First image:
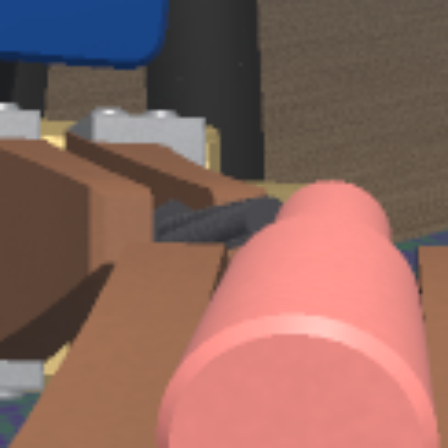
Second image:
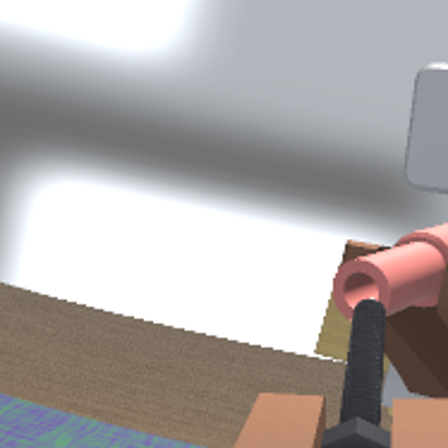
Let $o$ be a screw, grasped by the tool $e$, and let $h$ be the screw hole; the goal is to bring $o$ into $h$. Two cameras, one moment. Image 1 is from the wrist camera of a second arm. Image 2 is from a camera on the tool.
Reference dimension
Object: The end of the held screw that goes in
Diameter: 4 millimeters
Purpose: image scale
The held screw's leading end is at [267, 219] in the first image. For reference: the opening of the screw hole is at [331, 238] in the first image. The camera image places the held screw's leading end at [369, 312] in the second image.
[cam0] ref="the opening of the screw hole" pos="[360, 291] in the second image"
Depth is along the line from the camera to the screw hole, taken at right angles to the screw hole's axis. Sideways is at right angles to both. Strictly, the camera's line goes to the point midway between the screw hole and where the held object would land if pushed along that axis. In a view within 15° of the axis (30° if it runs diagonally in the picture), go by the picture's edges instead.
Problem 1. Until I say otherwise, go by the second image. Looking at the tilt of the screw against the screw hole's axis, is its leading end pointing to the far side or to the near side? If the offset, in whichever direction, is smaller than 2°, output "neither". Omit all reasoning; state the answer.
far side
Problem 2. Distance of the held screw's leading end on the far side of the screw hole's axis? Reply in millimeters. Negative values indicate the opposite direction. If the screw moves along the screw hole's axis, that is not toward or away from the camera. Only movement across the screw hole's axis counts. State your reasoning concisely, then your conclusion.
The second image: leading end at [369, 312], screw hole at [360, 291]
The first image: leading end at [267, 219], screw hole at [331, 238]
Let g be the gap along the axis, d the offset away from the second image's camera, and s the offset downward in the second image
s ≈ 2.8 mm
In the second image it looks -0.2 mm out along the axis: 0.5 g + 0.86 d - 0.02 s = -0.2
In the first image it looks -5.2 mm across the axis (right is positive): 0.94 d - 0.34 s = -5.2
Solving: g = 7.5 mm, d = -4.5 mm
Answer: -4.5
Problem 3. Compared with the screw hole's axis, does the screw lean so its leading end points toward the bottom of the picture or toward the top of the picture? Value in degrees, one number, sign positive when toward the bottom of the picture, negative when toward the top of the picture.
-26
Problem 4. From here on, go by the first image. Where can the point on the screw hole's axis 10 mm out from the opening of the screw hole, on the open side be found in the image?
[336, 211]
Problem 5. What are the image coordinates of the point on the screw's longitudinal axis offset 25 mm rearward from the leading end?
[177, 235]
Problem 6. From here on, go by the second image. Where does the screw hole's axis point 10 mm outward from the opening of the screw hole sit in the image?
[320, 305]
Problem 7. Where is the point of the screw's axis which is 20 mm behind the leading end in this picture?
[360, 412]
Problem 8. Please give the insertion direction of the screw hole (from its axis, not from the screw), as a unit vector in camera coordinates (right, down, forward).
[0.45, 0.01, 0.89]
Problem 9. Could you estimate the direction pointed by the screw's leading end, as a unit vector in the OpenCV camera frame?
[0.03, -0.28, 0.96]
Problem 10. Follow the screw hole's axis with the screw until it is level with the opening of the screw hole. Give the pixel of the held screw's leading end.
[397, 300]
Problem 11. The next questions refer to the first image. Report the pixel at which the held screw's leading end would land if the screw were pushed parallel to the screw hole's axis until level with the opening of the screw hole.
[258, 239]
